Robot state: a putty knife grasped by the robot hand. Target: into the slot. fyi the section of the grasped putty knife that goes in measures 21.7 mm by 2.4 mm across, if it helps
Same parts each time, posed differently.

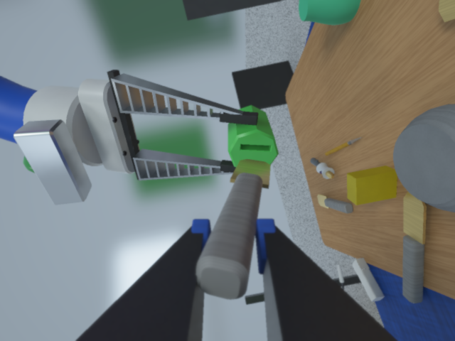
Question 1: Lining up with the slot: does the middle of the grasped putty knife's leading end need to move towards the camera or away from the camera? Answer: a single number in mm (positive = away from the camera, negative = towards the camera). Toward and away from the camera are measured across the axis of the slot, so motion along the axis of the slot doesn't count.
+1.5
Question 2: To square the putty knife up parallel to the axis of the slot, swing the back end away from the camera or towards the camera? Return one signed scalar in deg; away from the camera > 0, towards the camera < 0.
+19
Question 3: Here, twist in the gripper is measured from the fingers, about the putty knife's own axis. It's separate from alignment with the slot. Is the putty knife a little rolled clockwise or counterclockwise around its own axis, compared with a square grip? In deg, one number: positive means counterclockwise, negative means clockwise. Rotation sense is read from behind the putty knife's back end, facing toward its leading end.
-7

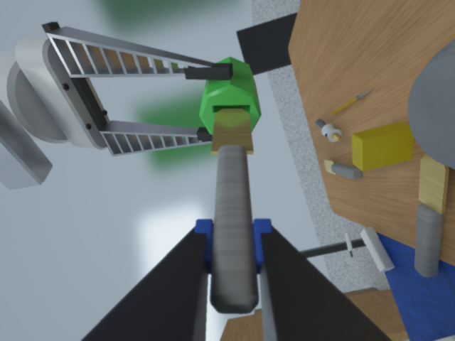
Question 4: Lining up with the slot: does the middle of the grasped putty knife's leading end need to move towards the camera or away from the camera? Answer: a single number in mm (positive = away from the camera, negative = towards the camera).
0.0
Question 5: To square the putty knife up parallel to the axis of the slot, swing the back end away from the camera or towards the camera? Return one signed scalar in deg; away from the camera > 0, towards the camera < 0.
0
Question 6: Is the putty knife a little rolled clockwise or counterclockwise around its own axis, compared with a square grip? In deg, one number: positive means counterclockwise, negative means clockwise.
0

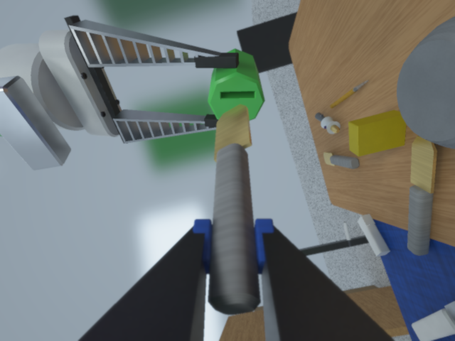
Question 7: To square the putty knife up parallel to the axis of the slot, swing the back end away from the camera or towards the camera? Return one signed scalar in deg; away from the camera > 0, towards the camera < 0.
0
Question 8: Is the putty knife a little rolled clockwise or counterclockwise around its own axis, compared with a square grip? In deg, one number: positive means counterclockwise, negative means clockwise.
+31

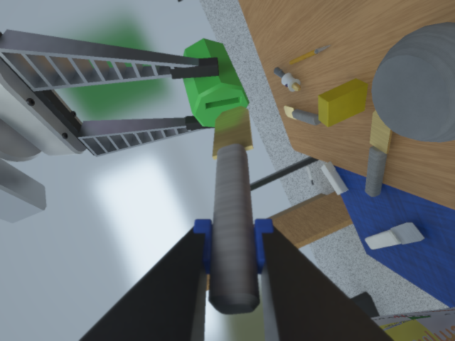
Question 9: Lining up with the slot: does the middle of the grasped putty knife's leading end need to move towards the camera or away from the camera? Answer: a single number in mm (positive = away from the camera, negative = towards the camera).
+2.3
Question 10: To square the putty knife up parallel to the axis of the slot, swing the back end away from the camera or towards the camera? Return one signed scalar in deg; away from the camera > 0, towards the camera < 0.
+19
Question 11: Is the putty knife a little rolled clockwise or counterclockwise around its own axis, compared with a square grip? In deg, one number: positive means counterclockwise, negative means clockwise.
+19
